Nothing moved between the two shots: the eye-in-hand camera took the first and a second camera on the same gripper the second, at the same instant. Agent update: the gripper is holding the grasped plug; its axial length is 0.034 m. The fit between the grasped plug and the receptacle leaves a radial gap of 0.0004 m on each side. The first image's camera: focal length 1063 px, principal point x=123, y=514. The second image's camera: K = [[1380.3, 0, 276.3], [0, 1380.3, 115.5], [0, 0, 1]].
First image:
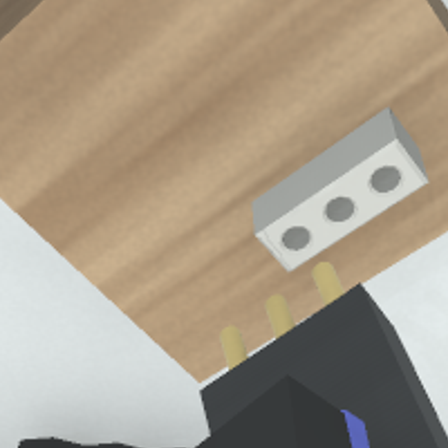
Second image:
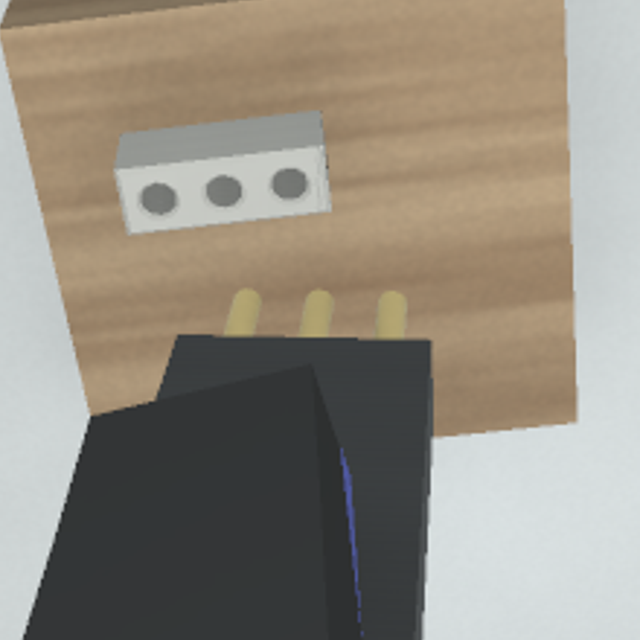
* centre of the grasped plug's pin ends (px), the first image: x=275, y=304
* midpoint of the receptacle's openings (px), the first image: x=340, y=211
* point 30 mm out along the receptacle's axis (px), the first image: x=380, y=427
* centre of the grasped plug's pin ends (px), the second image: x=319, y=301
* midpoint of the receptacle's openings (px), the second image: x=223, y=193
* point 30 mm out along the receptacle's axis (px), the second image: x=213, y=461
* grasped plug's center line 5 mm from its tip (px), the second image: x=311, y=343
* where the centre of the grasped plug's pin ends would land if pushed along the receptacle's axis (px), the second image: x=313, y=214
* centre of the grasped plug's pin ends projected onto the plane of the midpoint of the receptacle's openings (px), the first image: x=268, y=230
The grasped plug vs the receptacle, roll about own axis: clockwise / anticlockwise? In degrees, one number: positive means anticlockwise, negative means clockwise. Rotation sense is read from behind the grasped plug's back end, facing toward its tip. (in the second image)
-3
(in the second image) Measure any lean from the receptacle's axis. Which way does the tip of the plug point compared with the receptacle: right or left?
Right
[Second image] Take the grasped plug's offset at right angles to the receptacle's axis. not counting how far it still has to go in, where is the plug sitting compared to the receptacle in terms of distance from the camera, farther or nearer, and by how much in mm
farther, 2.0 mm
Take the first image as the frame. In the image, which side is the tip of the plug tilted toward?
Left
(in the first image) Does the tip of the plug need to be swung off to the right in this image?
Yes.
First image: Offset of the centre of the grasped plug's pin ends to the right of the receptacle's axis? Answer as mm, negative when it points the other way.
-7.1
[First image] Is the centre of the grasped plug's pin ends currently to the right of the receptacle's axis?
no
